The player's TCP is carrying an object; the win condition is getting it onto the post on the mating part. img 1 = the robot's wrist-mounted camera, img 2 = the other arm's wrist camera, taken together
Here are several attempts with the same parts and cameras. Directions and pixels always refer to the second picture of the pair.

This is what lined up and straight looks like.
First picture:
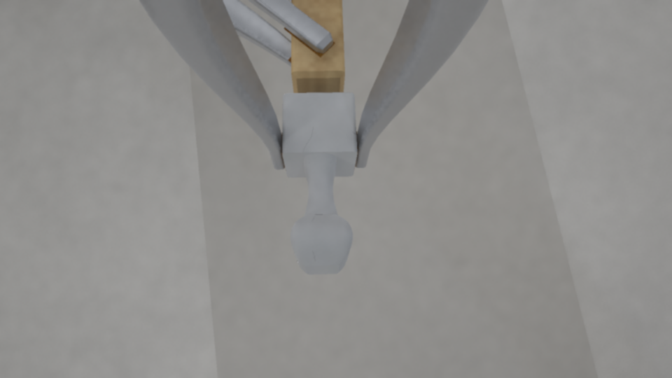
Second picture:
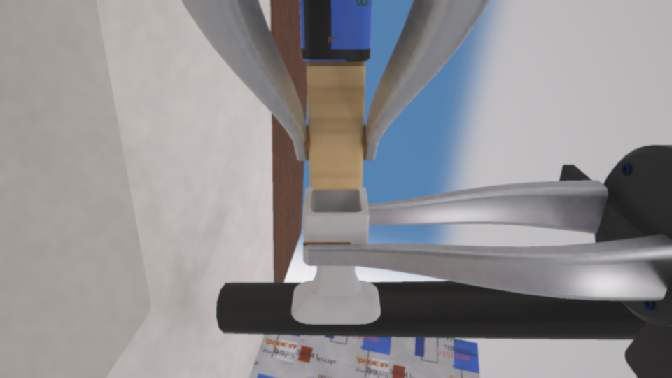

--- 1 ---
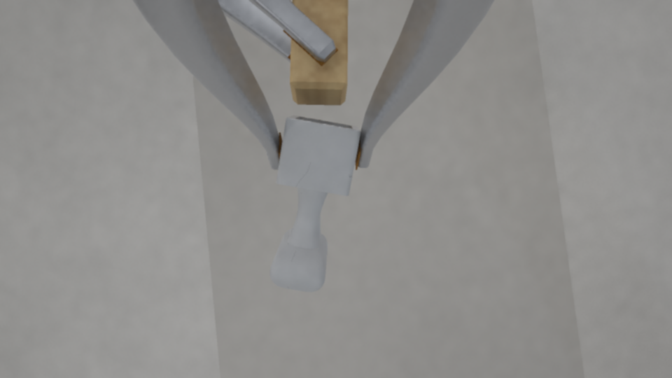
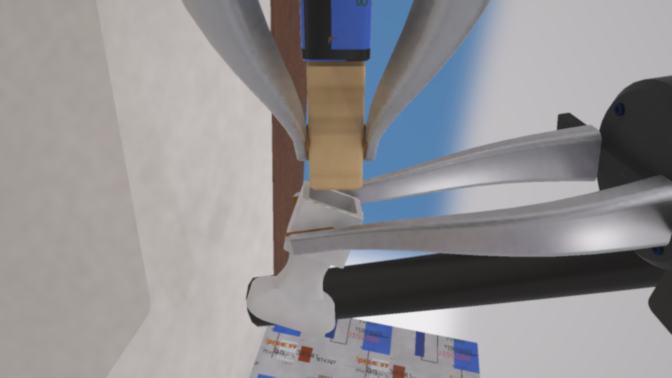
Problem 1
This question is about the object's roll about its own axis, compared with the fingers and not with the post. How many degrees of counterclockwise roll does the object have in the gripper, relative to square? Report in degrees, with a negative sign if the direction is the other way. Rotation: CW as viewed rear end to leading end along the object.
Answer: 3
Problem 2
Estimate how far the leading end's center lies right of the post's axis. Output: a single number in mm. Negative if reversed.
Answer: -1.2
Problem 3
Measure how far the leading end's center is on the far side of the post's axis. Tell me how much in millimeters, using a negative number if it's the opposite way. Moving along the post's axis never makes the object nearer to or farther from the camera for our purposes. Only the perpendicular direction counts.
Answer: 2.1
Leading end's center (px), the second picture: (332, 198)
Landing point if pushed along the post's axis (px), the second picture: (332, 178)
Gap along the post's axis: 8.1 mm

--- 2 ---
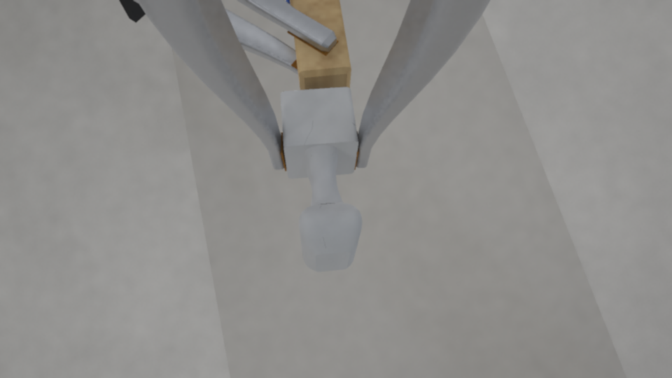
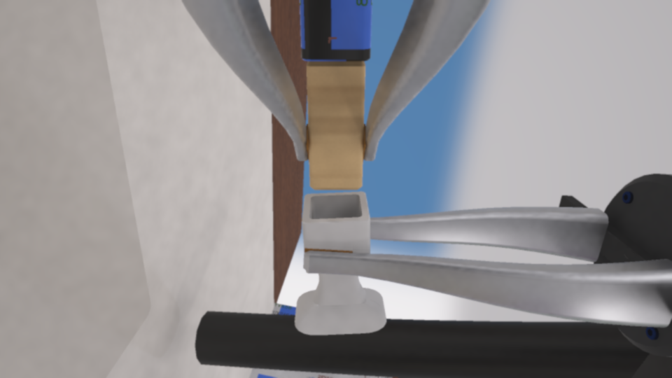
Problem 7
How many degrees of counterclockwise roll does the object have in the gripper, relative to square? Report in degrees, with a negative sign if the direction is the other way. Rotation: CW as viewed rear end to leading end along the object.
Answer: -1
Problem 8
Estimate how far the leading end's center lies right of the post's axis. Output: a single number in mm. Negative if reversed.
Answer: -0.2
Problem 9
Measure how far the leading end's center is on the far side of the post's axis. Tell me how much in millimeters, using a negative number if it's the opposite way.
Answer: -4.5
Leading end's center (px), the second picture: (335, 206)
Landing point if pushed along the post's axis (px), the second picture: (335, 186)
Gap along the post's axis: 7.9 mm
